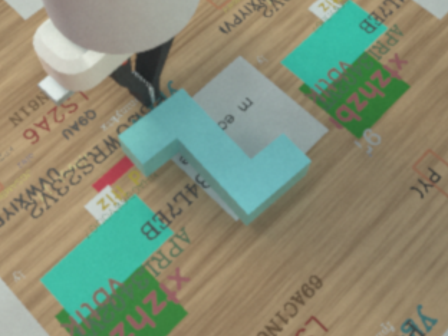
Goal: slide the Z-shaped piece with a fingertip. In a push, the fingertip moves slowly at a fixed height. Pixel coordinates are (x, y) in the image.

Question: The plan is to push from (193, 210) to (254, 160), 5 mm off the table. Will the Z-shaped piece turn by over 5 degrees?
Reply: Yes
